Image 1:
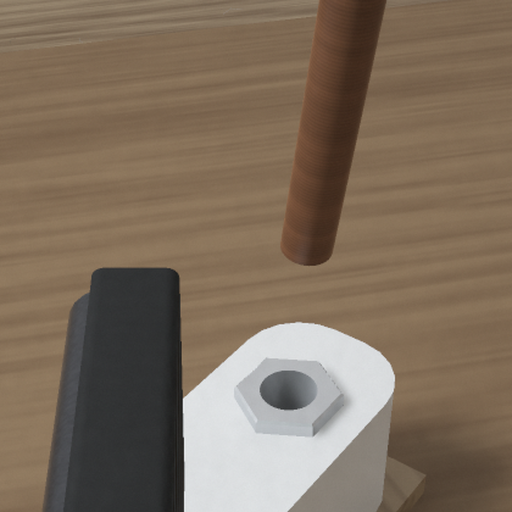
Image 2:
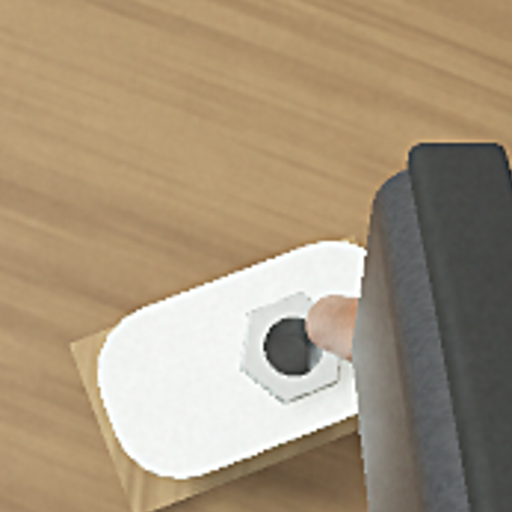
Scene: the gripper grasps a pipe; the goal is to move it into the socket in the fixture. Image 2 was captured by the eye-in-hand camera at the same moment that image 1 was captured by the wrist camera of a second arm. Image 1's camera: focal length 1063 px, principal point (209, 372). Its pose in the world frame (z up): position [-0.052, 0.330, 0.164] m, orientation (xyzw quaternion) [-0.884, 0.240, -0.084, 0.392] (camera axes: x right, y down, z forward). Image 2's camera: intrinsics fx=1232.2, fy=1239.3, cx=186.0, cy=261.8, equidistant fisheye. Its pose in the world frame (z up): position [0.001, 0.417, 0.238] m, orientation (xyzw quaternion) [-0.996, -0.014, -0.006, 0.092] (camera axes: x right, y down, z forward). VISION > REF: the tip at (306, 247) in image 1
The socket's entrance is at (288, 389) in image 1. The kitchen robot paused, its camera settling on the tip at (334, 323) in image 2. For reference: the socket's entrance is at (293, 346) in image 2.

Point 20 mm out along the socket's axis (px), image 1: (289, 298)
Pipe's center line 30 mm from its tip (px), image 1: (337, 82)
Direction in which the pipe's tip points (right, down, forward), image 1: [-0.06, 0.63, 0.77]
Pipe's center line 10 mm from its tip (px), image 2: (345, 326)
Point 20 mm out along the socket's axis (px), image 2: (307, 330)
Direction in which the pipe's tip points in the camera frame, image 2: [-0.03, 0.01, 1.00]
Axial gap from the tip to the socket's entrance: 28.9 mm
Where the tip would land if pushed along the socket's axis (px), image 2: (311, 347)
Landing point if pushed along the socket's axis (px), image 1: (302, 383)

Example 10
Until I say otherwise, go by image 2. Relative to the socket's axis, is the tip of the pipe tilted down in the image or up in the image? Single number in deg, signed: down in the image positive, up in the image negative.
-10

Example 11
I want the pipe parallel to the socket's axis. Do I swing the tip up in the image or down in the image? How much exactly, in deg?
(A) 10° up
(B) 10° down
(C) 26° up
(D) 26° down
B

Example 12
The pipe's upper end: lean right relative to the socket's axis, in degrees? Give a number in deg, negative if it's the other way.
1

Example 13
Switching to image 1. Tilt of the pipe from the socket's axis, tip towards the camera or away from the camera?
Away

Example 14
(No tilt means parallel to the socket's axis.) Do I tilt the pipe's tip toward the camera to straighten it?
Yes.
